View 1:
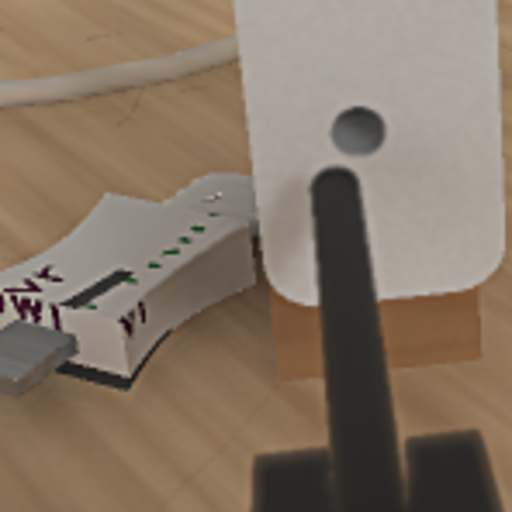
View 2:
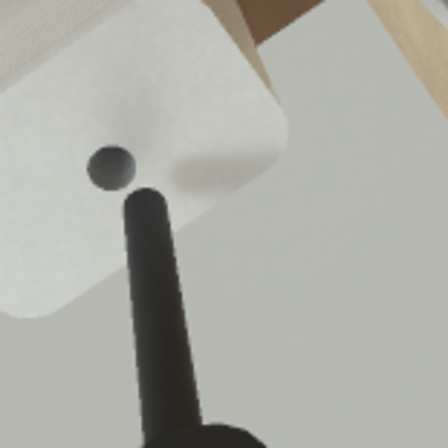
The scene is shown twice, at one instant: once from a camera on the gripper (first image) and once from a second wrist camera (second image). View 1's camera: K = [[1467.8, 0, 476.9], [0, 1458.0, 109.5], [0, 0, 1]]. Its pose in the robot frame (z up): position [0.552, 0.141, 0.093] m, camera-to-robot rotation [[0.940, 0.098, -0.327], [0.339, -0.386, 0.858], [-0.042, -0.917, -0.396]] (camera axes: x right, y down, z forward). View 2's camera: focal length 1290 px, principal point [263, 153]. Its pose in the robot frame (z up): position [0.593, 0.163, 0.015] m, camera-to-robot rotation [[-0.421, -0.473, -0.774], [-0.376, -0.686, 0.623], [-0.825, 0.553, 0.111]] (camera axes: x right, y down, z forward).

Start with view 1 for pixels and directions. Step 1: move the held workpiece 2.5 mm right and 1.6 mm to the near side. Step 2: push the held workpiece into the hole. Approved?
Yes. It's already straight, so go ahead.
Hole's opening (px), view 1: [358, 132]
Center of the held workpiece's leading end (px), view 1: [335, 188]
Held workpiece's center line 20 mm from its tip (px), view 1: [349, 313]
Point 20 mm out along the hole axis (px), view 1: [375, 240]
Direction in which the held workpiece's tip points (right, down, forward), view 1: [-0.14, -0.39, 0.91]
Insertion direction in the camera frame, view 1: [-0.14, -0.39, 0.91]
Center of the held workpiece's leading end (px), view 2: [145, 208]
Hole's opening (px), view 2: [111, 168]
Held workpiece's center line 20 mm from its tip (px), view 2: [158, 317]
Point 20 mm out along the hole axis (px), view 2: [119, 264]
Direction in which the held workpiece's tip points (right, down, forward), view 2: [-0.14, -0.39, 0.91]
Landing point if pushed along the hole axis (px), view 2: [141, 177]
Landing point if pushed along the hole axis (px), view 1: [331, 152]
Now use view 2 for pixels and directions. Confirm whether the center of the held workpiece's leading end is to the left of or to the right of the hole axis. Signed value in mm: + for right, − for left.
2.7
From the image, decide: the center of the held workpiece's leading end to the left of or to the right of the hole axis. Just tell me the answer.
Right
